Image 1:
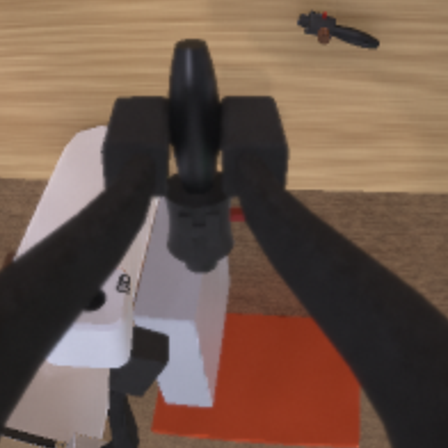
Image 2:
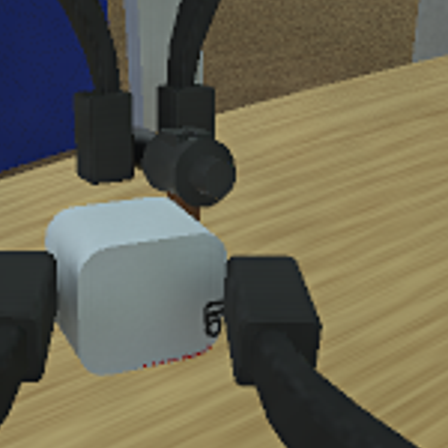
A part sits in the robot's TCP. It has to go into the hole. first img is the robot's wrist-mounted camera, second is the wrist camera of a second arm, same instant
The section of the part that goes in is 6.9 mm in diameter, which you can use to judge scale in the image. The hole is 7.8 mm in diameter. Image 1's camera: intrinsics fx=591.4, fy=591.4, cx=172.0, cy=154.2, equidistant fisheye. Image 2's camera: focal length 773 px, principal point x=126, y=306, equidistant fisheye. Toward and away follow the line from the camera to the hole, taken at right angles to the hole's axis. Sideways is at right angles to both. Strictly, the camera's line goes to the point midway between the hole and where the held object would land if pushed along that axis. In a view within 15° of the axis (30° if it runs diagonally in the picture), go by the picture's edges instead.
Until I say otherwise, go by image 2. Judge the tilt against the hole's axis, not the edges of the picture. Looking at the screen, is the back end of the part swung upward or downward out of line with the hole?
downward
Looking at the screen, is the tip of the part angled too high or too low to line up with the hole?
Too high
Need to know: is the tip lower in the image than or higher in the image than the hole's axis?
Higher
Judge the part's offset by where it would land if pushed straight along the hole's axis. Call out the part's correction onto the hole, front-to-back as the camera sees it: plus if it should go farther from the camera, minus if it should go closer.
-16.3 mm
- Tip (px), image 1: x=201, y=262
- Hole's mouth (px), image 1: x=89, y=298
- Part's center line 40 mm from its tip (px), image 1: x=192, y=78
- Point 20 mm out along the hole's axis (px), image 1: x=80, y=235
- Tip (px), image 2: x=220, y=179
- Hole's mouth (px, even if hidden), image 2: x=124, y=249
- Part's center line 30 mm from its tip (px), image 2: x=145, y=150
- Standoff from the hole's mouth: 16.2 mm
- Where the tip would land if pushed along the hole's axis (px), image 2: x=266, y=210
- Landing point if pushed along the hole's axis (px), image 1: x=198, y=312
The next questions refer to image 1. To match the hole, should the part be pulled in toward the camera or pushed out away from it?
Pushed out
